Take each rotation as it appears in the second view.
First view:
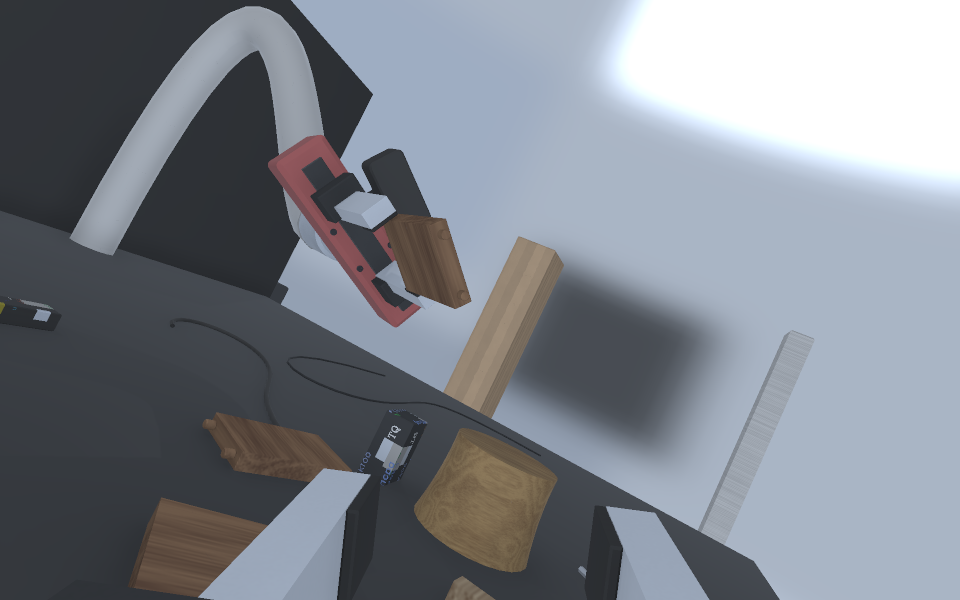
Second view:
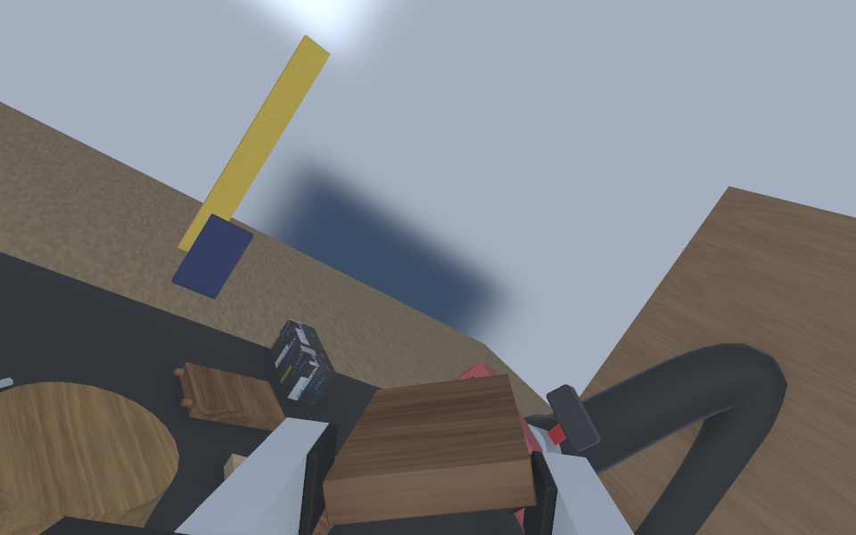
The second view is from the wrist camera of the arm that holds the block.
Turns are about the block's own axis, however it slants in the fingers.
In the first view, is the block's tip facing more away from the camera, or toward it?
Toward
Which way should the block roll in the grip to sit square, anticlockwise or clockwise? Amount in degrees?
Clockwise, 15 deg
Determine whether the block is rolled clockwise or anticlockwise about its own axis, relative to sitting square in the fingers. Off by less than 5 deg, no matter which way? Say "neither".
Anticlockwise
